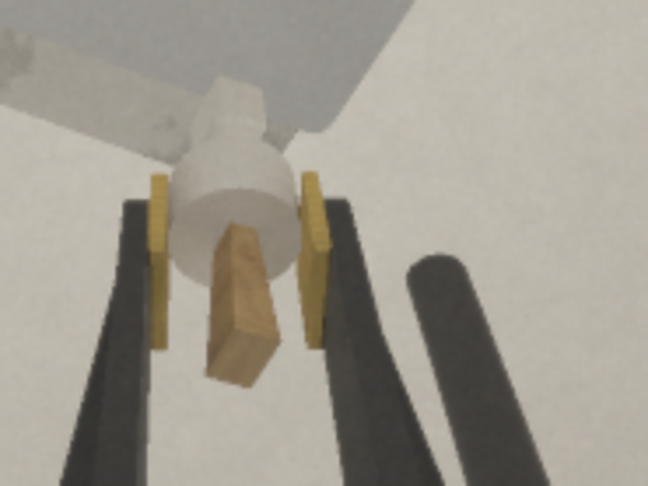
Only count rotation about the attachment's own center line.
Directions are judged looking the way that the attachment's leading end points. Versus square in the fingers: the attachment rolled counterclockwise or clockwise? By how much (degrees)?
clockwise, 23°
